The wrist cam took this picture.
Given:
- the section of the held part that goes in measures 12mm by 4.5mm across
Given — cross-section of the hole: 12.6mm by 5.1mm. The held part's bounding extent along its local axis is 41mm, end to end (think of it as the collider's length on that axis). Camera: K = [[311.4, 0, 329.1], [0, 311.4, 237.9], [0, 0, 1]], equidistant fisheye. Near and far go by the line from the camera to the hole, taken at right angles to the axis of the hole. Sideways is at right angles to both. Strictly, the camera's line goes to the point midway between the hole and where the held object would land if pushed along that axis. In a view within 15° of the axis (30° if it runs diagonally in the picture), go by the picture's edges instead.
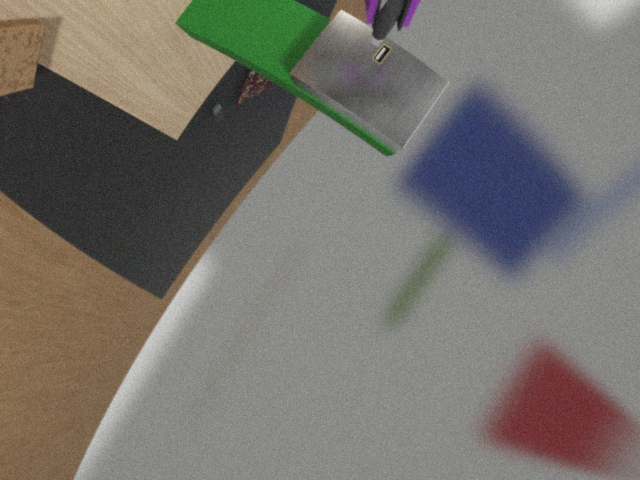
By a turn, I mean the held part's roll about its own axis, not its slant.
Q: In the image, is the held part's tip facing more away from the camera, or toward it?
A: Away
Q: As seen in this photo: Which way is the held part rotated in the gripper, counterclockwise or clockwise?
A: Clockwise
